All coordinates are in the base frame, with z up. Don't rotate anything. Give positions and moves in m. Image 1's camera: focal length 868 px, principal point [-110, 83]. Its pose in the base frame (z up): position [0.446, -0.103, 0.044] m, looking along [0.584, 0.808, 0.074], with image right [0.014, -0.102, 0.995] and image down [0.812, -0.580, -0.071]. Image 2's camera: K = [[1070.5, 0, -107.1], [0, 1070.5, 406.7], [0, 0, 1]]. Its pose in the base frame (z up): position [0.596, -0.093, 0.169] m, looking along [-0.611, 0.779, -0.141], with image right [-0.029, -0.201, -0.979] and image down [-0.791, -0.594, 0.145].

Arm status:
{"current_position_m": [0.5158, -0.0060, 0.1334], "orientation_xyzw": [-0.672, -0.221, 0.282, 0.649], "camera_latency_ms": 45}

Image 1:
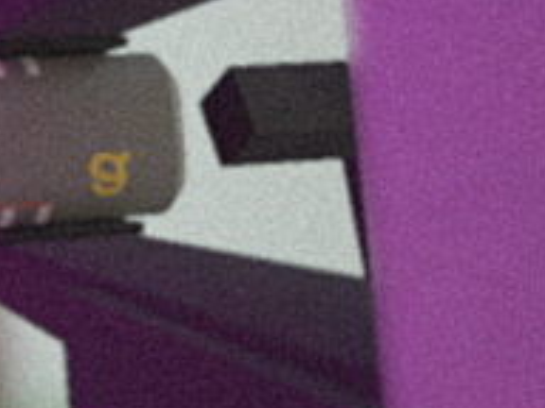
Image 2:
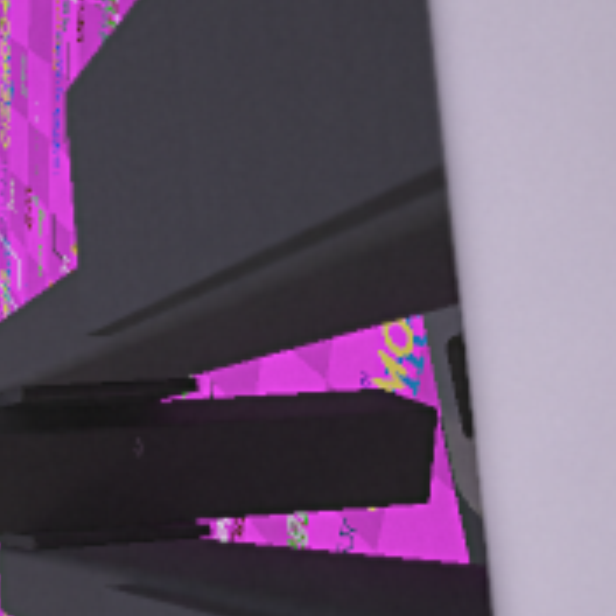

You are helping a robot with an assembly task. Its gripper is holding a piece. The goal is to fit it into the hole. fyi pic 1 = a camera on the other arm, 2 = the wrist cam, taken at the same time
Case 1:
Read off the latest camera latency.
45 ms
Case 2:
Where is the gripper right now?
[0.5158, -0.0060, 0.1334]
